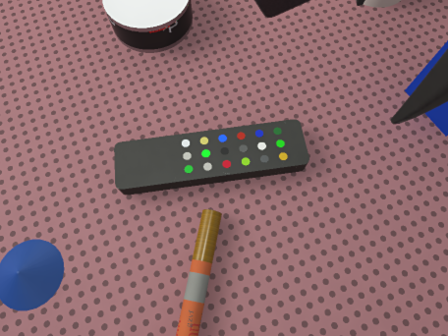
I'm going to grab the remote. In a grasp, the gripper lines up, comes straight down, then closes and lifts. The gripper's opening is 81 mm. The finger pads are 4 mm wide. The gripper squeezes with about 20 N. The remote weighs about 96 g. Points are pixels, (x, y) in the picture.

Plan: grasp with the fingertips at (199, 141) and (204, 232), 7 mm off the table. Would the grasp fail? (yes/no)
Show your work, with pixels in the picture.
Way in: a finger hits the remote at (199, 136).
Answer: yes
